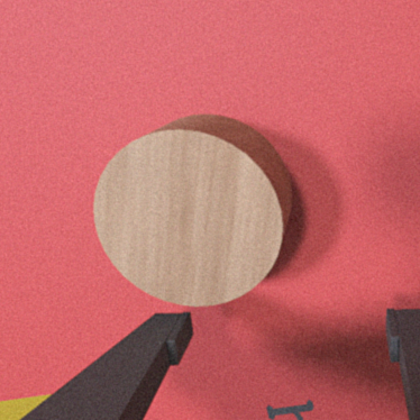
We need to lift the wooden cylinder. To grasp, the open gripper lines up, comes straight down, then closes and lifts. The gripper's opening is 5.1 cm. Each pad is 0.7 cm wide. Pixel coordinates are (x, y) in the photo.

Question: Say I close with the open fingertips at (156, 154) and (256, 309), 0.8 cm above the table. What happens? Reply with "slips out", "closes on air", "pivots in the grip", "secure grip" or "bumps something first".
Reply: bumps something first
